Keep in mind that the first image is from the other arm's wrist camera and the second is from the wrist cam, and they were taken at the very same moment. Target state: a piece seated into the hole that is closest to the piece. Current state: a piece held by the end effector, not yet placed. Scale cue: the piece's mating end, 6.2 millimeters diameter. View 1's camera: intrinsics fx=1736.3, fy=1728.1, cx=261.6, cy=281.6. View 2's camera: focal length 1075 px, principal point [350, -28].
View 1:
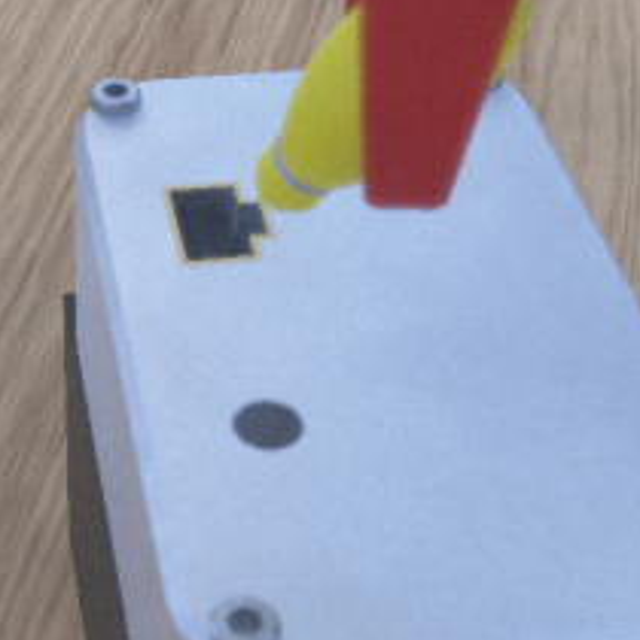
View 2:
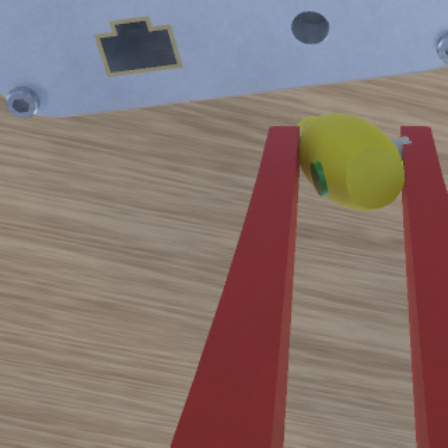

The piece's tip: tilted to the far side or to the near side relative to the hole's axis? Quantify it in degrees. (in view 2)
28 deg to the far side
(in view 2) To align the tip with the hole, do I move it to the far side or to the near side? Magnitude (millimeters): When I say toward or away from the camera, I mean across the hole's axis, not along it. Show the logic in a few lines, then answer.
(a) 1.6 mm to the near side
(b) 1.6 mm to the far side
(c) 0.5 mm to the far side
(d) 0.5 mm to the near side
View 2: tip at [310, 134], hole at [310, 28]
View 1: tip at [279, 188], hole at [268, 423]
Let g be the gap along the axis, d the offset away from view 2's camera, and s the offset to the right in view 2
s ≈ 2.3 mm
In view 2 it looks 15.4 mm out along the axis: 0.51 g + 0.86 d - 0.01 s = 15.4
In view 1 it looks 19.2 mm out along the axis: 0.71 g + 0.03 d - 0.71 s = 19.2
Solving: g = 29.3 mm, d = 0.5 mm
Answer: d
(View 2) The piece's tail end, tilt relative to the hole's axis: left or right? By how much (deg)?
16 deg right
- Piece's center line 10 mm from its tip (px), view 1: [341, 128]
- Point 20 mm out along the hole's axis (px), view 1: [282, 259]
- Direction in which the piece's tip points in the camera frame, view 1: [-0.47, 0.42, 0.78]
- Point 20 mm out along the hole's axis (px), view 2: [300, 93]
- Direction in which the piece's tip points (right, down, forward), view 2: [-0.30, -0.03, 0.95]
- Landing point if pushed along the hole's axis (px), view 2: [322, 33]
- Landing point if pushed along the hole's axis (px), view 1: [259, 440]
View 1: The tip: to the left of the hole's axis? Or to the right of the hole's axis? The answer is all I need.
Left
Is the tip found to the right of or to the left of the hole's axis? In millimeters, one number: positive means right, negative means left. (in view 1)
-0.7
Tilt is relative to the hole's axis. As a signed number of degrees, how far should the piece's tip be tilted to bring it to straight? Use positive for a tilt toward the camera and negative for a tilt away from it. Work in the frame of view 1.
+19°
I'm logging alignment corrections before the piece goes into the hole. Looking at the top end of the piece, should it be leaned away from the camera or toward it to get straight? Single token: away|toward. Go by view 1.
away
